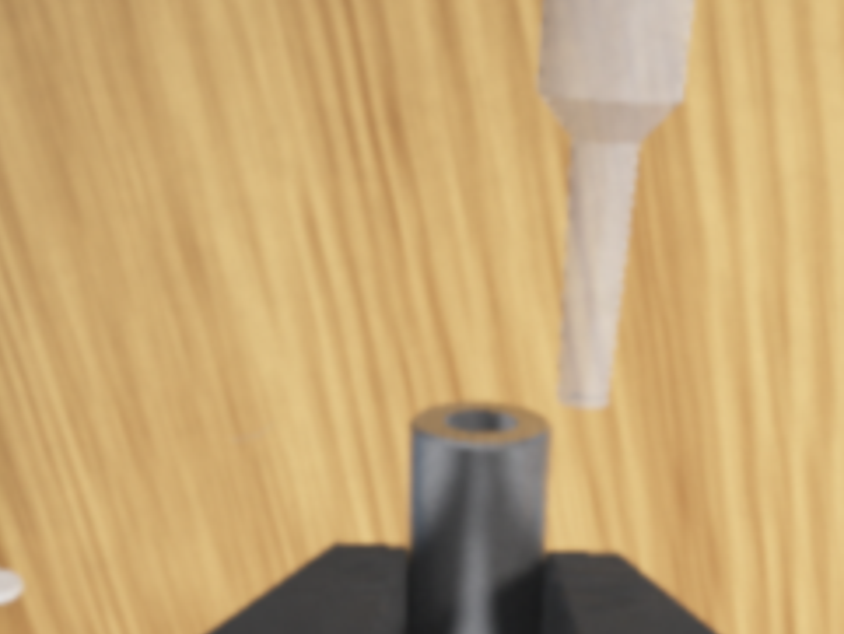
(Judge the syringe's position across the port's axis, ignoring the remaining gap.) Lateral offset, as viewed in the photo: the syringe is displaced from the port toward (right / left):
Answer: Right
